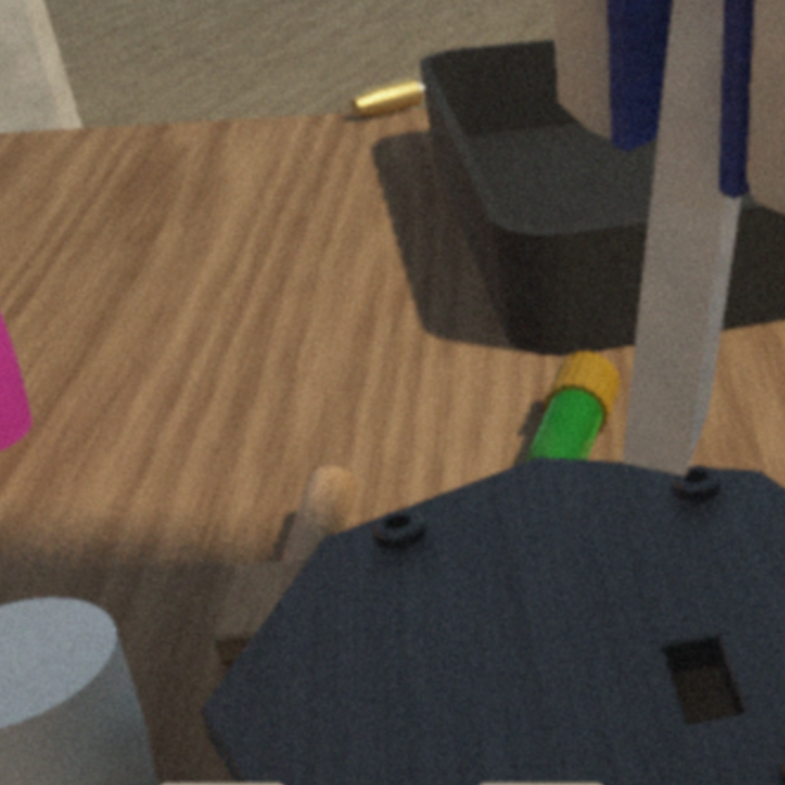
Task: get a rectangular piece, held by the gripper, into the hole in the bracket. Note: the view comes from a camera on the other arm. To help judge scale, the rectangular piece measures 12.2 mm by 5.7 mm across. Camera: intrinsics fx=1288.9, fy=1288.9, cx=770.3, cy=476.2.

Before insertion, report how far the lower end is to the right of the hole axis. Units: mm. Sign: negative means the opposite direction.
-2.1
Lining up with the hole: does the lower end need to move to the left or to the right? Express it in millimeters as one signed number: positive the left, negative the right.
-2.1
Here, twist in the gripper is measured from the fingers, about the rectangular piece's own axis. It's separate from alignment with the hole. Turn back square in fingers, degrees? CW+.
+29.6°
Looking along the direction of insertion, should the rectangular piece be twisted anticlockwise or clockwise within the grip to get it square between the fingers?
clockwise
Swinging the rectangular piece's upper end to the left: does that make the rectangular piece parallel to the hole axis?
yes
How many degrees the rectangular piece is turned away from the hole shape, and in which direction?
22.7° clockwise
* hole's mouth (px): (702, 676)
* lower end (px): (667, 435)
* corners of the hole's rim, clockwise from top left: (662, 644), (717, 634), (745, 711), (686, 723)
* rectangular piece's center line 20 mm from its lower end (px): (694, 232)
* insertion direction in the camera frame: [0.01, 0.84, 0.55]
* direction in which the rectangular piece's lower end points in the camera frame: [-0.15, 0.83, 0.54]
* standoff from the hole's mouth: 29.5 mm
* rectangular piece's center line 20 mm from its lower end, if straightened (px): (654, 230)
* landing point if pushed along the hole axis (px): (682, 676)
